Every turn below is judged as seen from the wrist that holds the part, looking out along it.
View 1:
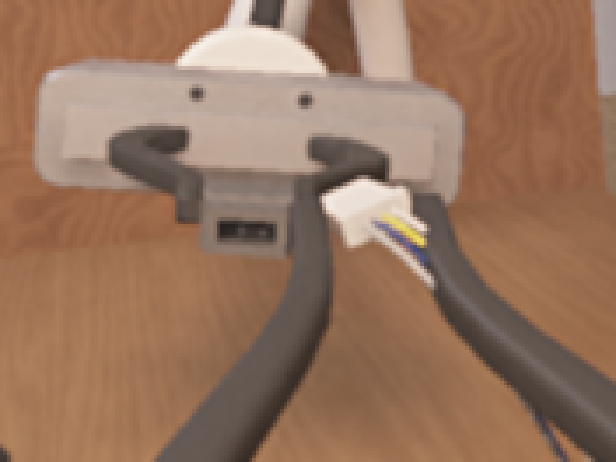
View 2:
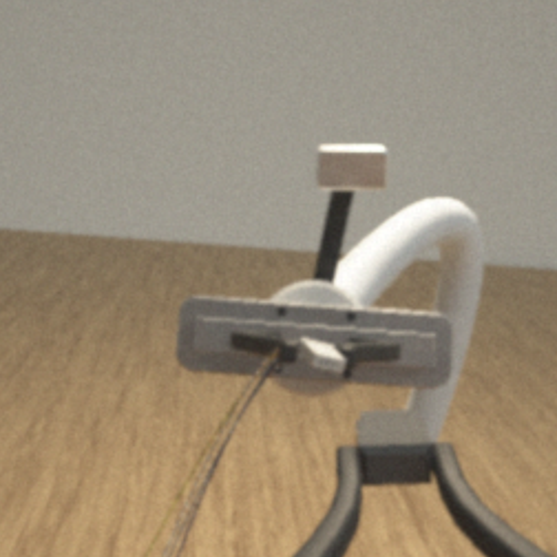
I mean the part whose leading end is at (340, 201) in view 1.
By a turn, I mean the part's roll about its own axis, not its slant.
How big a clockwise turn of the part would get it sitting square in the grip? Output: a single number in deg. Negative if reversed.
15.8
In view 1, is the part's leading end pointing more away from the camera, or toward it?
away
